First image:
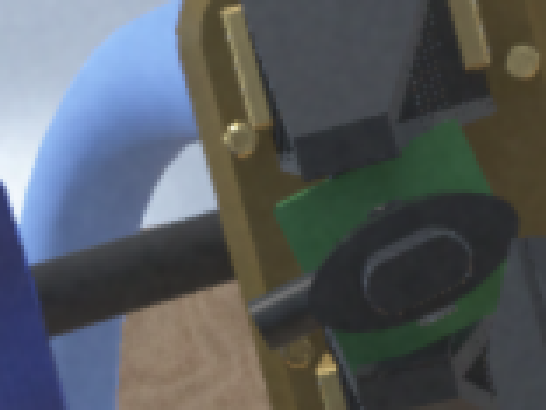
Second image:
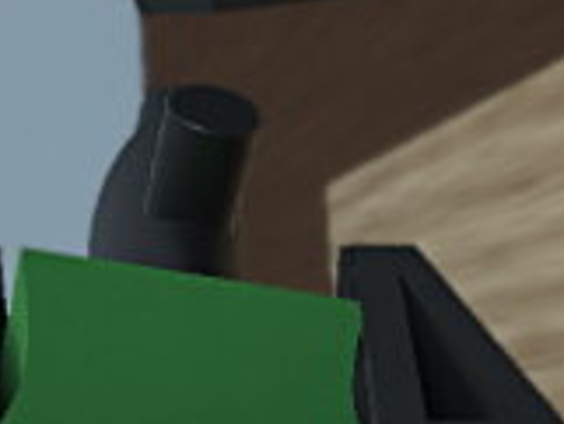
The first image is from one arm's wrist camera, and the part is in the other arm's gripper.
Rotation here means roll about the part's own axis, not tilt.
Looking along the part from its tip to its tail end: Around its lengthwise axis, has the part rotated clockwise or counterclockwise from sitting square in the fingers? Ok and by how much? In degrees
Counterclockwise, 12°

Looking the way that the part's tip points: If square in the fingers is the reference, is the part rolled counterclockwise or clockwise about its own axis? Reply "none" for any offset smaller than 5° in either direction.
Clockwise

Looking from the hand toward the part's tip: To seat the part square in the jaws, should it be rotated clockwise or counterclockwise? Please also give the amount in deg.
Counterclockwise, 12°

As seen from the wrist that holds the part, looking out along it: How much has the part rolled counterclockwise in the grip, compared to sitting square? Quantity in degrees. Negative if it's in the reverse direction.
-12
